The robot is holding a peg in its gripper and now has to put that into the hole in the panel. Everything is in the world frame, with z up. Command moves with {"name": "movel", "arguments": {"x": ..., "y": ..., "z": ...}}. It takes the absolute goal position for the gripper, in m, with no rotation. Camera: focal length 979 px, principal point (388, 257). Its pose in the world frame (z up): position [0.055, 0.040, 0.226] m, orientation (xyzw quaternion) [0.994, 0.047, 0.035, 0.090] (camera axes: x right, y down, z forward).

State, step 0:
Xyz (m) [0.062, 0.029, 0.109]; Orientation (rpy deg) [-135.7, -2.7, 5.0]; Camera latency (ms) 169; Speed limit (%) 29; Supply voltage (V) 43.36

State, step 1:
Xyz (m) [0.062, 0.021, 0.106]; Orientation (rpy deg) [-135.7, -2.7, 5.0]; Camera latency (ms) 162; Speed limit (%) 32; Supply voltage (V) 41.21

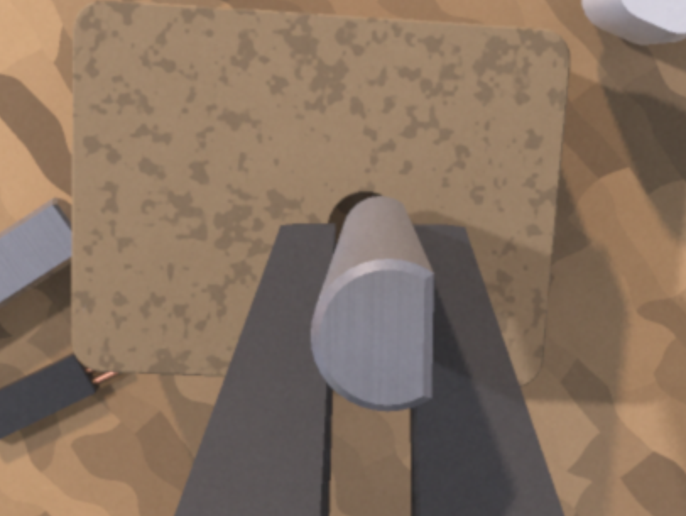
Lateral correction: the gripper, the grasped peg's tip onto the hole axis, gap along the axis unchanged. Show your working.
Now at [0.062, 0.021, 0.106]
Move by [-0.002, -0.001, 0.000]
x: 0.062 - 0.002 = 0.060
y: 0.021 - 0.001 = 0.020
z: 0.106 + 0.000 = 0.106
=> {"name": "movel", "arguments": {"x": 0.060, "y": 0.020, "z": 0.106}}
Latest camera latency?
162 ms
